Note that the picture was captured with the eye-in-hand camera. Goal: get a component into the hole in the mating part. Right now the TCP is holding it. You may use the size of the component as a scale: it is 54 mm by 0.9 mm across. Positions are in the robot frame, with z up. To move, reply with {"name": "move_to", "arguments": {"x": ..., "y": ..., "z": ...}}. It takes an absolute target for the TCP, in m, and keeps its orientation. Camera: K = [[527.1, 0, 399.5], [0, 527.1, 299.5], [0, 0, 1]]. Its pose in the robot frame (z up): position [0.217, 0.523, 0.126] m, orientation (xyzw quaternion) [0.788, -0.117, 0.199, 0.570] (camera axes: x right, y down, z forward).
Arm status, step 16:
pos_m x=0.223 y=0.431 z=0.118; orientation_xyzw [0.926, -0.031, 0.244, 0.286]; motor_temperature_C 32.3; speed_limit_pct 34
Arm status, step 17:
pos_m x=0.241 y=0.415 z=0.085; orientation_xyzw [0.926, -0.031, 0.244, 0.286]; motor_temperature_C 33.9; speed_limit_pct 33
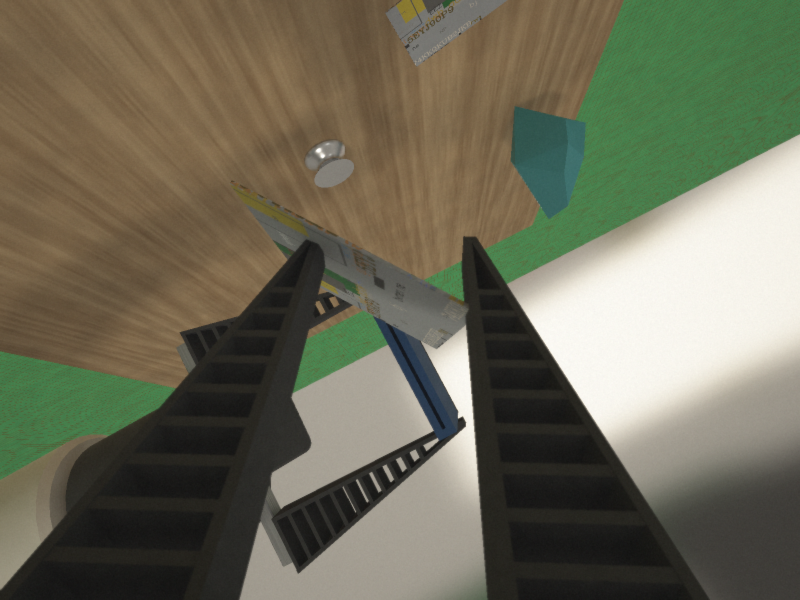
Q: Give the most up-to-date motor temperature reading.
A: 33.9 C

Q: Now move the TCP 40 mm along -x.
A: {"name": "move_to", "arguments": {"x": 0.201, "y": 0.415, "z": 0.085}}

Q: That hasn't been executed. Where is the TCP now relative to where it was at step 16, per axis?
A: x=0.018 y=-0.016 z=-0.033

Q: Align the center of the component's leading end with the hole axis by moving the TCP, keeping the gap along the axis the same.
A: {"name": "move_to", "arguments": {"x": 0.245, "y": 0.412, "z": 0.106}}
